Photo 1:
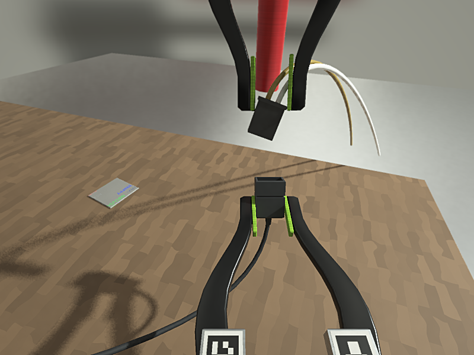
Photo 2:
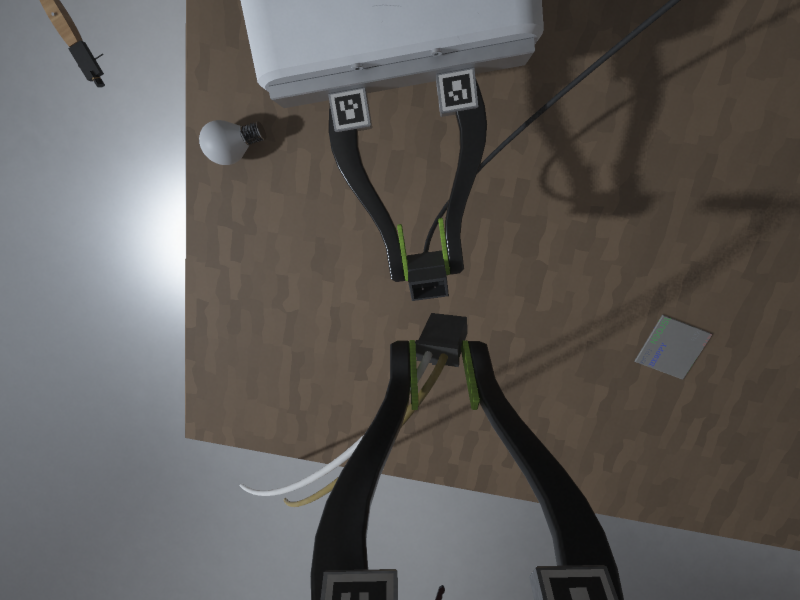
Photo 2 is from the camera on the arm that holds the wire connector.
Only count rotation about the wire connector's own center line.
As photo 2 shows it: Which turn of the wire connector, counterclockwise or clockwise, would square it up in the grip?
clockwise
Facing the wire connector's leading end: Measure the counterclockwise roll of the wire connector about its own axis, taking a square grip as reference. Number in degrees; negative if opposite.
-8
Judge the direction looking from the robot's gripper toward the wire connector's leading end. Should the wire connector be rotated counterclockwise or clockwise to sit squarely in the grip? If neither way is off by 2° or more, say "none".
clockwise
